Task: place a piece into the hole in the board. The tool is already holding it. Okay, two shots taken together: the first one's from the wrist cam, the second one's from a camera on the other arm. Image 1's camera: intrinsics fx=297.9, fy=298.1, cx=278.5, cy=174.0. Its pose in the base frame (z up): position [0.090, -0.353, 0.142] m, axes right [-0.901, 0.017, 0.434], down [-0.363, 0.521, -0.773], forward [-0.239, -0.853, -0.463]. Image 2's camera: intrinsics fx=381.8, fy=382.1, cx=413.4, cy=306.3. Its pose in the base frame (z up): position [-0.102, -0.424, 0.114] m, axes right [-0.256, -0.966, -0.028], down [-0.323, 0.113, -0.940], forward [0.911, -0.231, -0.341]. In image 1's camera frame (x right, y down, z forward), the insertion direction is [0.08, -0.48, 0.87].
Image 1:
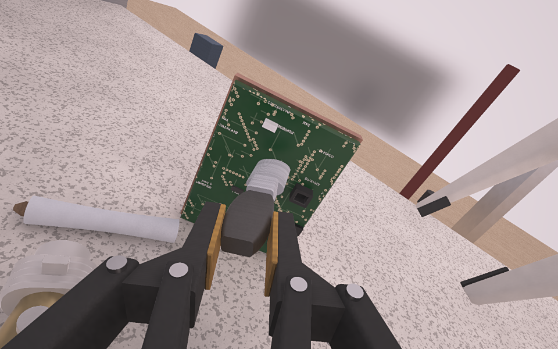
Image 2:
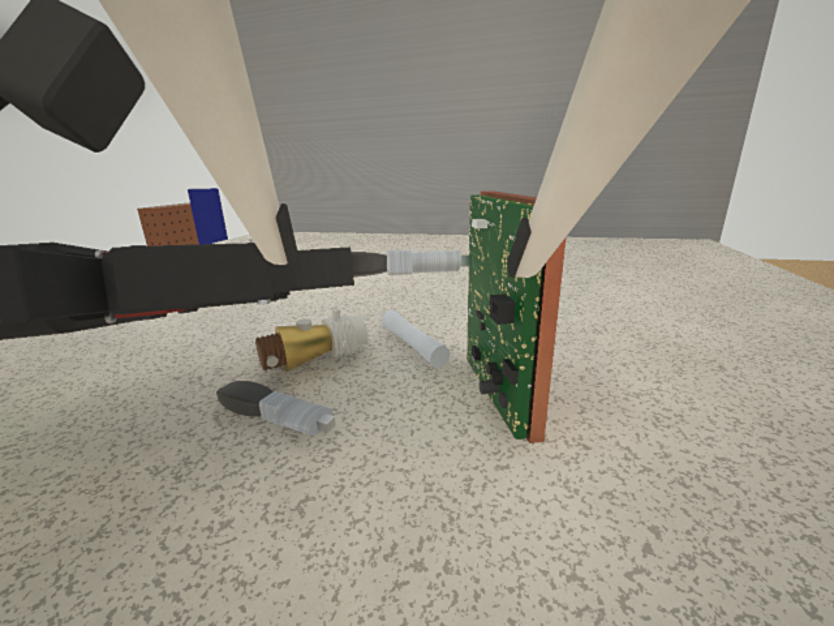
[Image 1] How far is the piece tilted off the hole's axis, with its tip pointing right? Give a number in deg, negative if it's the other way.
6

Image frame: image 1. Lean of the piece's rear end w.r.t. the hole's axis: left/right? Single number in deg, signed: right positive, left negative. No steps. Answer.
-6

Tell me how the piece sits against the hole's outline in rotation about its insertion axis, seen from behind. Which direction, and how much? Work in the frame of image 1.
Counterclockwise, 19 degrees

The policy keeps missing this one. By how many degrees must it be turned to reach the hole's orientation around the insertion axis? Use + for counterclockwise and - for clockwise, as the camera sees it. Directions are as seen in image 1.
-19°

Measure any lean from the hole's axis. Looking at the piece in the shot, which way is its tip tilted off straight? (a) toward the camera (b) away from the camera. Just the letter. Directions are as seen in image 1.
b

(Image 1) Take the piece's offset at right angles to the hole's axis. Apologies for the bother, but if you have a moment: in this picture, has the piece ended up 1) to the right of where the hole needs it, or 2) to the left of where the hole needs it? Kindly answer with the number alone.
2

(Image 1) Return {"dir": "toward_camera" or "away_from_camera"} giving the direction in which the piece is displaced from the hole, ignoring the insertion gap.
{"dir": "toward_camera"}

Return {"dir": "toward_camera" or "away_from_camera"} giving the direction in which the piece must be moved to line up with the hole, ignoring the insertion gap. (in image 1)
{"dir": "away_from_camera"}

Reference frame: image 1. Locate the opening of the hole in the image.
(301, 198)

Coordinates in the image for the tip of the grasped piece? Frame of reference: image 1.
(275, 163)

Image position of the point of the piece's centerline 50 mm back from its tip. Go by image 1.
(251, 215)

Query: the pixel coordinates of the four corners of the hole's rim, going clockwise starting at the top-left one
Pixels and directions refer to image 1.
(297, 192), (308, 197), (304, 204), (293, 199)

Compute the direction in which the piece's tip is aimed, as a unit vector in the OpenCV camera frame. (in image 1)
[0.17, -0.43, 0.89]

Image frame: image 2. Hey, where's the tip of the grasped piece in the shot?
(470, 260)

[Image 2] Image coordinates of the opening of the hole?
(494, 309)

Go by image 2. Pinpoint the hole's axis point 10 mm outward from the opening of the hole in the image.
(470, 311)

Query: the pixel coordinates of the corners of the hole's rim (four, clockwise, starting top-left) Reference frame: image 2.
(491, 300), (497, 306), (496, 318), (490, 312)

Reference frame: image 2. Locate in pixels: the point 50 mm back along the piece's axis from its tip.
(359, 264)

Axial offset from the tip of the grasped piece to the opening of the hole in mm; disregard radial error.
3.6 mm

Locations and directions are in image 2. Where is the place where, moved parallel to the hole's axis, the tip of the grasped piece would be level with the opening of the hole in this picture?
(477, 260)

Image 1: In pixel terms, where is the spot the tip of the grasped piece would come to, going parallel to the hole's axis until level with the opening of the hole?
(276, 160)
